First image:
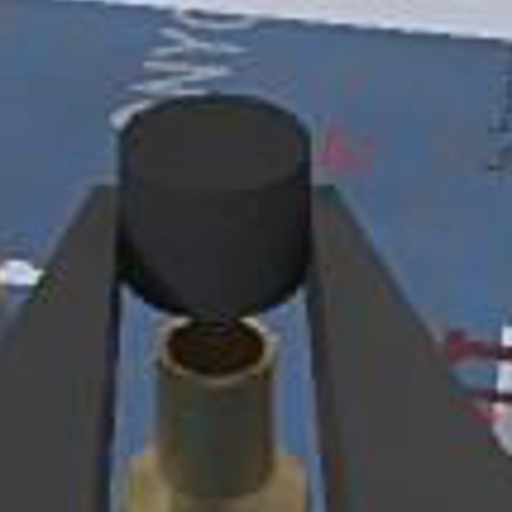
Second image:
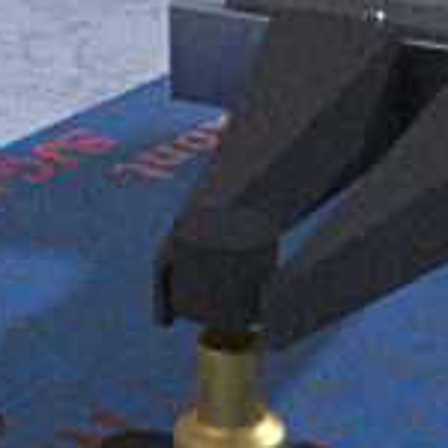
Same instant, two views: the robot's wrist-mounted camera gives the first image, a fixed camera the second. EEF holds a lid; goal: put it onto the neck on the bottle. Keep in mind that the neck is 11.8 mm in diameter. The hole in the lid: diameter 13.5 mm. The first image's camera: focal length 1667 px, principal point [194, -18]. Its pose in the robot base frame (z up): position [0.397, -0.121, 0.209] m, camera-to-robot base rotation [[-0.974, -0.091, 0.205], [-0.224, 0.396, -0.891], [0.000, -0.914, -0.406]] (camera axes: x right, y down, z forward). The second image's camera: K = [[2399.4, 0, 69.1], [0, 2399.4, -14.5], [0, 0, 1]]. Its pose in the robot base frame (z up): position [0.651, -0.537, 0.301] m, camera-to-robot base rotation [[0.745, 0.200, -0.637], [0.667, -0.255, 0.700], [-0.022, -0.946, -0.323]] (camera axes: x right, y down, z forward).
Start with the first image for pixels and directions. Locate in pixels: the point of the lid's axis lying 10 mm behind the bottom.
[214, 178]
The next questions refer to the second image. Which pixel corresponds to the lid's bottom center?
[224, 305]
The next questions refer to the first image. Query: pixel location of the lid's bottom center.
[214, 267]
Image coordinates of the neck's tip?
[216, 345]
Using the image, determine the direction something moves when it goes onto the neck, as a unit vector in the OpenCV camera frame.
[0.00, 0.91, 0.41]
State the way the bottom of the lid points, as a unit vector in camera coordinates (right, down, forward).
[0.01, 0.90, 0.43]
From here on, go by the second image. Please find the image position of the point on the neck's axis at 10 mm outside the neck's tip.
[229, 284]
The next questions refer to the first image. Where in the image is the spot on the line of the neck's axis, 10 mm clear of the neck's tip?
[216, 258]
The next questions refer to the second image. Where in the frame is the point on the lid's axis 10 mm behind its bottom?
[225, 250]
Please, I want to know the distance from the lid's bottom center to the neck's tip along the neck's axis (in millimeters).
7.4 mm
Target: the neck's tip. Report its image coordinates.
[229, 338]
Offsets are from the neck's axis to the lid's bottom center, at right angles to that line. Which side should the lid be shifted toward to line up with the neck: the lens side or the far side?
the far side
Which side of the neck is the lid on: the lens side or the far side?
the lens side
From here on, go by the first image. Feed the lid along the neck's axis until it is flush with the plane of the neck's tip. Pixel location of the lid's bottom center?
[214, 330]
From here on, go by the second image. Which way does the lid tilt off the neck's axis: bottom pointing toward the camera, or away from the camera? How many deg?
toward, 1 degree
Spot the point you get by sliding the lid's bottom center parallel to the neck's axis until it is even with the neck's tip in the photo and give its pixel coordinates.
[224, 344]
